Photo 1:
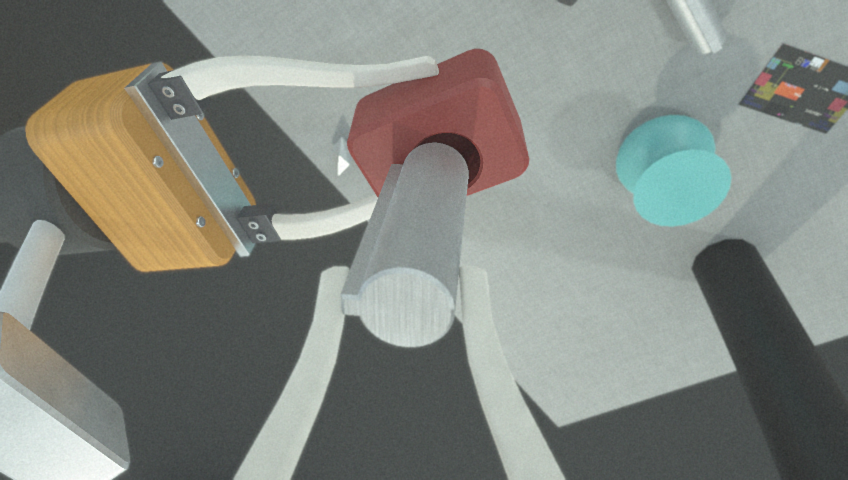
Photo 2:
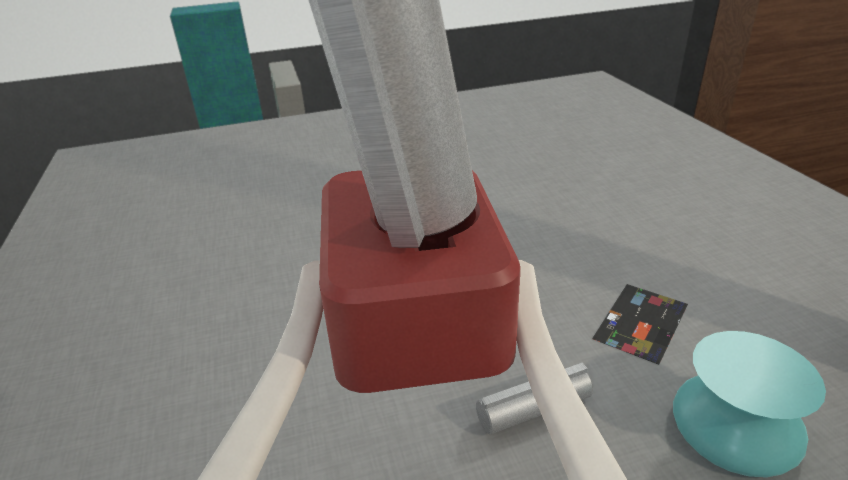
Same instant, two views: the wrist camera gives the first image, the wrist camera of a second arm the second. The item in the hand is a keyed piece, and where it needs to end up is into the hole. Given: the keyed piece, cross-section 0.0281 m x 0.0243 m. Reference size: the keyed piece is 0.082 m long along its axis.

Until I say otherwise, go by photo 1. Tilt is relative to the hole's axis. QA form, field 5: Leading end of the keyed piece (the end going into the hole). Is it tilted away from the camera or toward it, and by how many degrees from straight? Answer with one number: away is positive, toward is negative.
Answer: 9°
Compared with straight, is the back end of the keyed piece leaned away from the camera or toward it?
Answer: Toward the camera
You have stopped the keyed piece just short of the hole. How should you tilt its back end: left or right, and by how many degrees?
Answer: Right, 5°
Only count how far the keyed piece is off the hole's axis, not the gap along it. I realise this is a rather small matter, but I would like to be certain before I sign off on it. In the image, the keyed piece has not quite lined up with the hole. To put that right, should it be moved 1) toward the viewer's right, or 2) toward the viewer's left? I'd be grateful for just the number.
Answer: 1
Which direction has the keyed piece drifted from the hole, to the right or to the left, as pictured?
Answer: It has drifted to the left.
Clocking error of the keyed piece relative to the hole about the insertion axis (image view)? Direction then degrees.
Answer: CW 25 deg
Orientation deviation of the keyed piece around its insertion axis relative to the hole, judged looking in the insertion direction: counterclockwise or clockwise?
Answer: clockwise
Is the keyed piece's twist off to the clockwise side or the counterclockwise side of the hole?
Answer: clockwise
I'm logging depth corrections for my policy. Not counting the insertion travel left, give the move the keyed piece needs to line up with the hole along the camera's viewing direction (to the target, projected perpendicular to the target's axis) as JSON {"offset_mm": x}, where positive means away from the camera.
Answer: {"offset_mm": -1.9}
